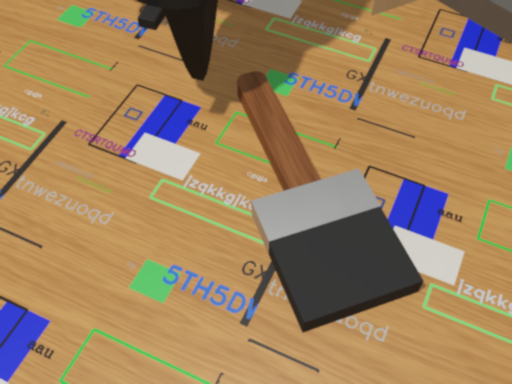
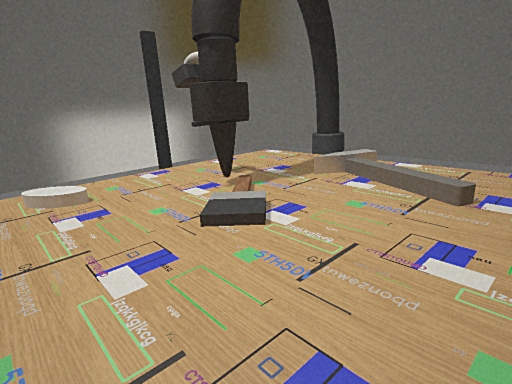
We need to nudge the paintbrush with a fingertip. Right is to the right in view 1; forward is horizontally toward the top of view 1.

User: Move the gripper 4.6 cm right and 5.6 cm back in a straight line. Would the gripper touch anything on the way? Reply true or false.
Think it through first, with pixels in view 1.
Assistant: Path of the gripper's tip: (199, 77) to (276, 147)
Height above the table: 0.7 cm to 0.7 cm
After 4.0 cm, a finger hits the paintbrush at (249, 106).
Answer: true
